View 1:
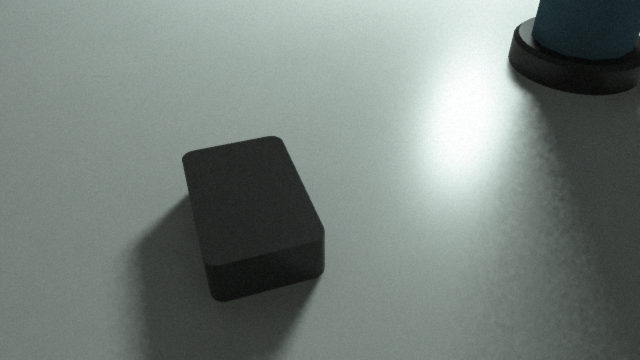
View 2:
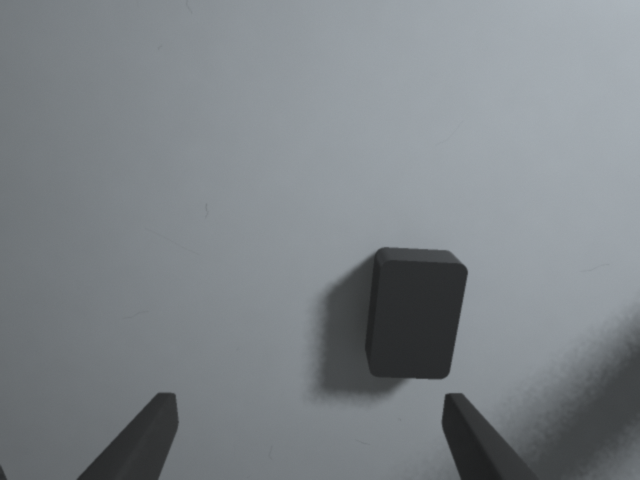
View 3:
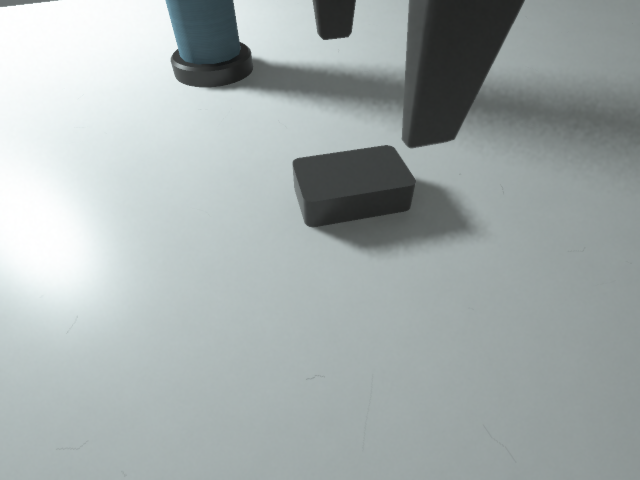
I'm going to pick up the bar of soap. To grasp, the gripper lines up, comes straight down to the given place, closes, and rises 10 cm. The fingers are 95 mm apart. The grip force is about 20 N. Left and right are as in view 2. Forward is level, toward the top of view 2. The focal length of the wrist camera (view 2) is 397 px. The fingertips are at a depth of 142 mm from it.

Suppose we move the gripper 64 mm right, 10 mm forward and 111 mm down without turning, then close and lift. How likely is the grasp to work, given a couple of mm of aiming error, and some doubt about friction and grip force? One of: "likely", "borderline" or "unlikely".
likely

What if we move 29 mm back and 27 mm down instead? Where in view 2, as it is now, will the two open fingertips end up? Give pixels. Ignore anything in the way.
[204, 419] and [418, 419]

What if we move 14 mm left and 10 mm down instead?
[149, 390] and [399, 391]

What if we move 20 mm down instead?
[193, 373] and [427, 374]

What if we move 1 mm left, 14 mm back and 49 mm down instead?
[211, 361] and [406, 362]
